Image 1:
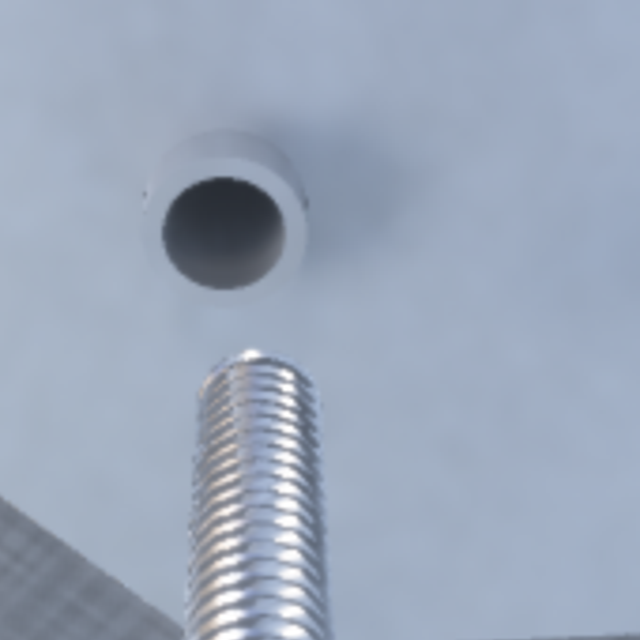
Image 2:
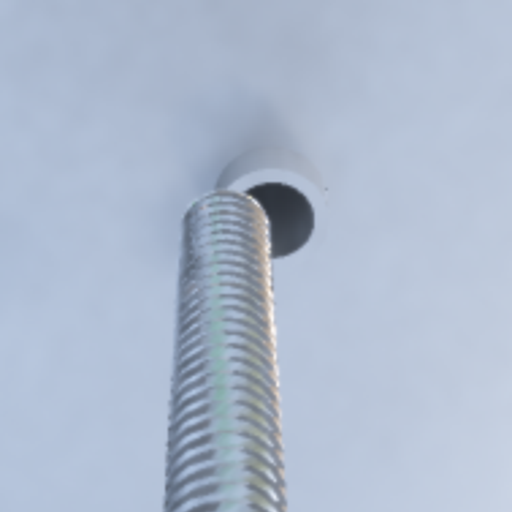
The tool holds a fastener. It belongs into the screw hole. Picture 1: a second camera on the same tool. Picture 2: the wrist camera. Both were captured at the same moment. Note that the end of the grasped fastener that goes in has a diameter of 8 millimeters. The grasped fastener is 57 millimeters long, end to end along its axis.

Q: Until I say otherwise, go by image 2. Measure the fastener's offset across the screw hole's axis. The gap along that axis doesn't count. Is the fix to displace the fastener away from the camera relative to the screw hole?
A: Yes
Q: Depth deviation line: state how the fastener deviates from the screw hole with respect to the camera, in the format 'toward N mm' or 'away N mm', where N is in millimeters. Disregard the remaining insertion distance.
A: toward 6 mm
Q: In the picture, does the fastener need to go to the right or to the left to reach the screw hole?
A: It needs to go to the right.
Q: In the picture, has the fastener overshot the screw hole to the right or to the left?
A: It has overshot to the left.
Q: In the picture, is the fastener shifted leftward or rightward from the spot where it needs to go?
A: It's shifted leftward.
